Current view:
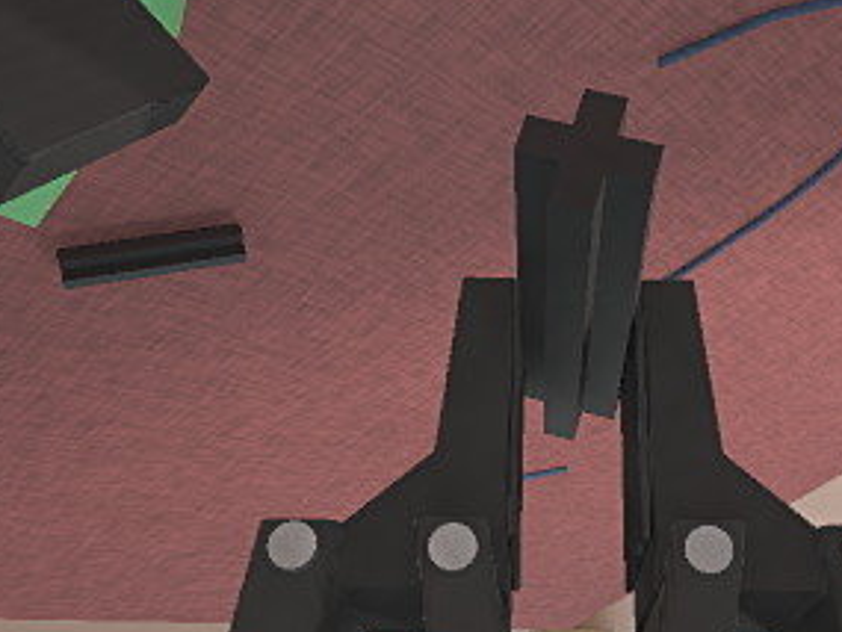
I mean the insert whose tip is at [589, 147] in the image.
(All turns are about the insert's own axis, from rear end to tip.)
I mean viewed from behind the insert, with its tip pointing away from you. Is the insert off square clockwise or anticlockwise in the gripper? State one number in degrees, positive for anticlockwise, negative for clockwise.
+15
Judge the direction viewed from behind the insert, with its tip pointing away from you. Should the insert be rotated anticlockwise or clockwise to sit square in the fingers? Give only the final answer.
clockwise
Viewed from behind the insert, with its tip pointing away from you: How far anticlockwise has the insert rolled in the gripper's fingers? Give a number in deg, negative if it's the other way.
+15
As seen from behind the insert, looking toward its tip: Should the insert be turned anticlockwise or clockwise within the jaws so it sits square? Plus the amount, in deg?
clockwise, 15 degrees
